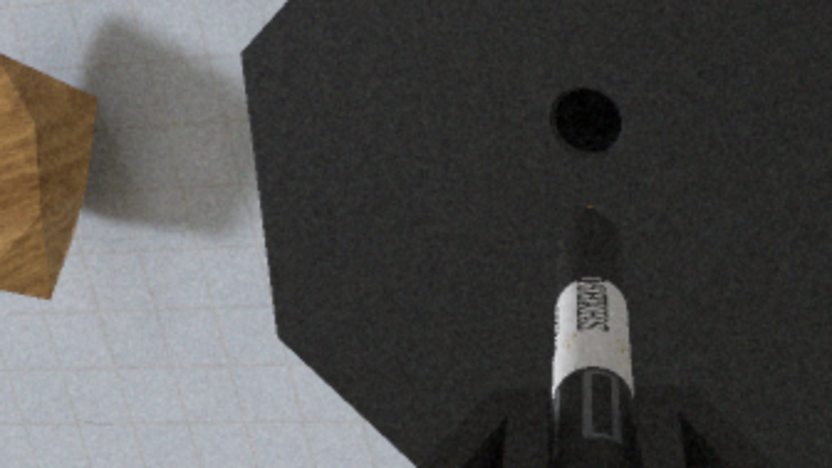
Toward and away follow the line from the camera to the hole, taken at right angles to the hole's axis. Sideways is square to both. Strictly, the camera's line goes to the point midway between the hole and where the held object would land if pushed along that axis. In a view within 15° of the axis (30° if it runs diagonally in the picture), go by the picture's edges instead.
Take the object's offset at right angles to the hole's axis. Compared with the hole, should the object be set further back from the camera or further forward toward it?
Further back

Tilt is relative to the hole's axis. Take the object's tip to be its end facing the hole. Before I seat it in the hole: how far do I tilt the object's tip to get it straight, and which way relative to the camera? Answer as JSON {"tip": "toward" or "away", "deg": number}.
{"tip": "toward", "deg": 16}

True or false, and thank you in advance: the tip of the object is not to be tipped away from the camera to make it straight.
True

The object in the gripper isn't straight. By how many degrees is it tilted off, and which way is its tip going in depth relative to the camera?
16°, tip away from the camera

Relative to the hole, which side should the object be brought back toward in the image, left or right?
Left

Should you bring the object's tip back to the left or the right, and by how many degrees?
The right, 8°

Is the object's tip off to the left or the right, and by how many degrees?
The left, 8°

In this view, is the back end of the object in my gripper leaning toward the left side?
No
